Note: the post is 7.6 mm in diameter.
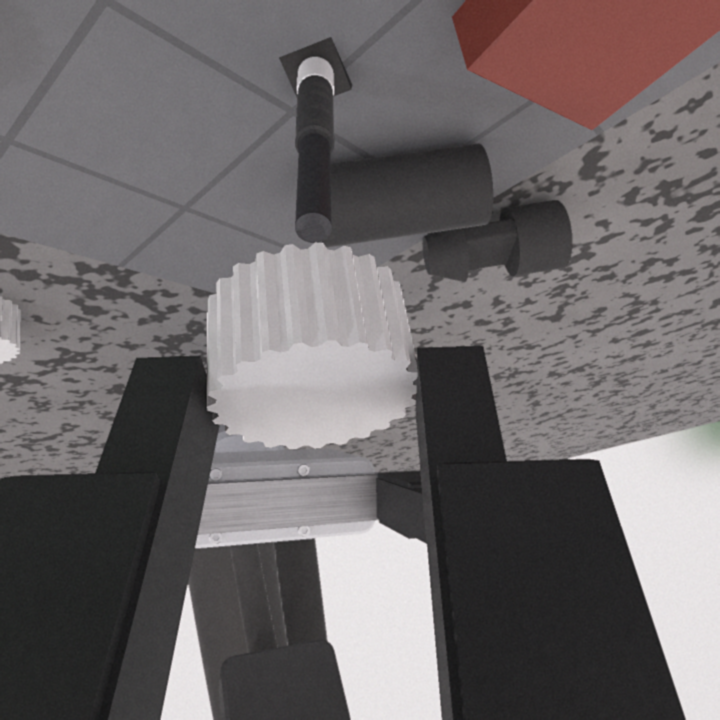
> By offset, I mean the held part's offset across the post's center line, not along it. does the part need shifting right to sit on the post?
yes

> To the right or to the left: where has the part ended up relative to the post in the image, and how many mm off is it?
To the left, 0.9 mm

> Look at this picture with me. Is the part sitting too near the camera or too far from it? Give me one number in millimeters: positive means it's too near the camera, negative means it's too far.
+0.6 mm

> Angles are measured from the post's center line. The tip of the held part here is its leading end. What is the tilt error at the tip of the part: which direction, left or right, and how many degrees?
Left, 6°

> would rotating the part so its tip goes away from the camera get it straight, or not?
yes

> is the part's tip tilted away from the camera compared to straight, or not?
no

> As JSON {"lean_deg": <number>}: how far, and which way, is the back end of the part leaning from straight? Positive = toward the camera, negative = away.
{"lean_deg": -8}
